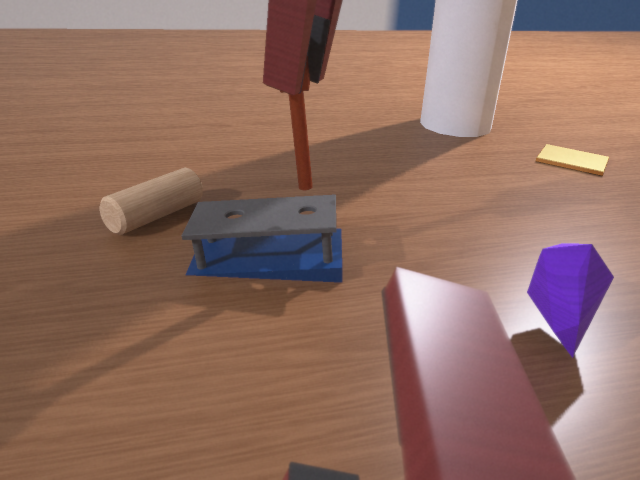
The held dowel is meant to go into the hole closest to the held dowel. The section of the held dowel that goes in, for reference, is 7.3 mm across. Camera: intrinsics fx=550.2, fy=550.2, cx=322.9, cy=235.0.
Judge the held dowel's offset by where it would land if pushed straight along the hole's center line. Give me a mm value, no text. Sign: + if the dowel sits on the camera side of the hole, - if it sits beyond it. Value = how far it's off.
3.3
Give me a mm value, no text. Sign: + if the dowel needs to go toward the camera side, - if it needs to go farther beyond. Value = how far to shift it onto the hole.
-3.3
